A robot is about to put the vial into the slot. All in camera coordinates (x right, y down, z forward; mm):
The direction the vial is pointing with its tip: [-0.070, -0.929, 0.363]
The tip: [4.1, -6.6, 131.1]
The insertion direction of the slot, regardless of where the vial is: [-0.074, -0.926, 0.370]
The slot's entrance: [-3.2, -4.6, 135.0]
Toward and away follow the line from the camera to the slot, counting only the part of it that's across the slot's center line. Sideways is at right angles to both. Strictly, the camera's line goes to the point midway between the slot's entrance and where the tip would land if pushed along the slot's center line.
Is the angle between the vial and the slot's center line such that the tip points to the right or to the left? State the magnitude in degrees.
0 degrees
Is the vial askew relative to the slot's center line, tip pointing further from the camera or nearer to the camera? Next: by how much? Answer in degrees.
0 degrees
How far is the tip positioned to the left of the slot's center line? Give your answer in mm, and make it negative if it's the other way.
-7.4
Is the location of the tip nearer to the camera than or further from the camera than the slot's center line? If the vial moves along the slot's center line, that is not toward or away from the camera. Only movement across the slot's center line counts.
nearer
